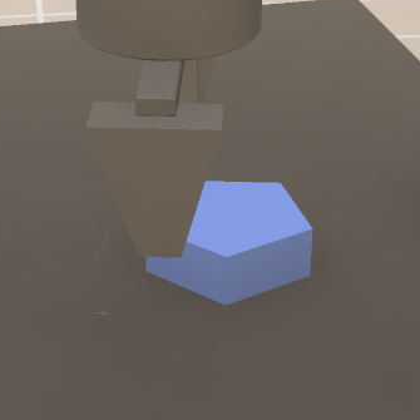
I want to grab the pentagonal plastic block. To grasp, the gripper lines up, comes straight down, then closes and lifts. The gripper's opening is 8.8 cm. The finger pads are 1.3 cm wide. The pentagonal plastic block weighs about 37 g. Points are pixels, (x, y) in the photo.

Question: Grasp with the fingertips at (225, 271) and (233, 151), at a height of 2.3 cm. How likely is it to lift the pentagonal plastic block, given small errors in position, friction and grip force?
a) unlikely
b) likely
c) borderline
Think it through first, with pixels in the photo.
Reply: Way in: clear.
Between the pads: nothing. They close 0.4 cm short of it.
Answer: a
